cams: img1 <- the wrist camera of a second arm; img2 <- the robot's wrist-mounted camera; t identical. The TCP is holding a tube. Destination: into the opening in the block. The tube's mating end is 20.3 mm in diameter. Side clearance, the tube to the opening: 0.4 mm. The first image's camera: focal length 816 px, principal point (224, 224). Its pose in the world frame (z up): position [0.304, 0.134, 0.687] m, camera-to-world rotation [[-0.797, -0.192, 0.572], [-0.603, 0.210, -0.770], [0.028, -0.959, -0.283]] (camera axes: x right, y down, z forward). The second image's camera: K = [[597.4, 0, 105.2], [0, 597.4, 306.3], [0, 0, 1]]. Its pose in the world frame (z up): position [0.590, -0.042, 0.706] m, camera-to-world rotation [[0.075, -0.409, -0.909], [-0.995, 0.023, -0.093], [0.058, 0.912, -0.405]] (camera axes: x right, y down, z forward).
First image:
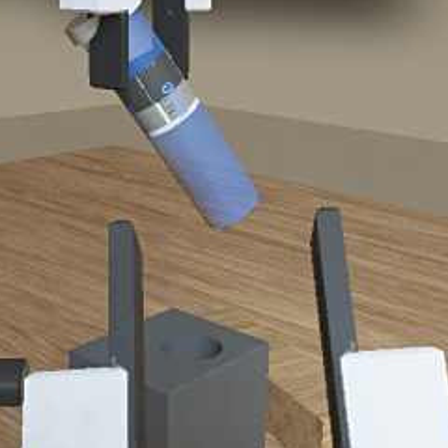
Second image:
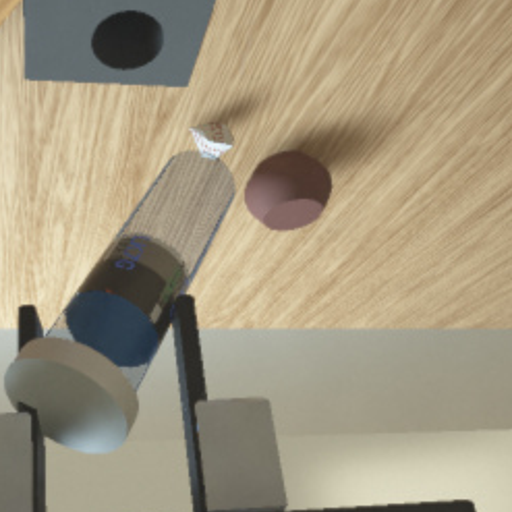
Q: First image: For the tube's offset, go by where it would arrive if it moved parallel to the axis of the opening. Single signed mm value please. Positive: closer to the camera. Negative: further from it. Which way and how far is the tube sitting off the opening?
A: -10

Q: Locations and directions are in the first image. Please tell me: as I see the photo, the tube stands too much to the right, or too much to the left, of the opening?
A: Too much to the right

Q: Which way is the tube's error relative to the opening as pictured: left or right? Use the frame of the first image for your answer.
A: Right

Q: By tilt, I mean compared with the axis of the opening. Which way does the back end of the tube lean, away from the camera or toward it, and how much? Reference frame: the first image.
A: Toward the camera, 13 degrees.

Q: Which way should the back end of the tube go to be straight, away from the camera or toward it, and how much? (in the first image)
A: Away from the camera, 13 degrees.

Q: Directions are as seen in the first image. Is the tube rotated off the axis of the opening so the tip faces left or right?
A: Right
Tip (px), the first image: (234, 211)
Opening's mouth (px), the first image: (192, 347)
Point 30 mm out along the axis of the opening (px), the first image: (193, 264)
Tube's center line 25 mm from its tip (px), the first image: (195, 153)
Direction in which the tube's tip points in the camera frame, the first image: [0.52, 0.75, 0.42]
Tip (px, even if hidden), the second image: (198, 183)
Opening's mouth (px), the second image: (127, 41)
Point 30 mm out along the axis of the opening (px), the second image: (135, 124)
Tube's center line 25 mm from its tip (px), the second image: (167, 235)
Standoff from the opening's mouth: 46 mm
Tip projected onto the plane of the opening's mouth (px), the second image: (179, 55)
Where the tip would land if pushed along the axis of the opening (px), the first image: (230, 335)

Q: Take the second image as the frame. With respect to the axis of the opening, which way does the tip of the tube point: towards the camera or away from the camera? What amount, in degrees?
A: 27 degrees away
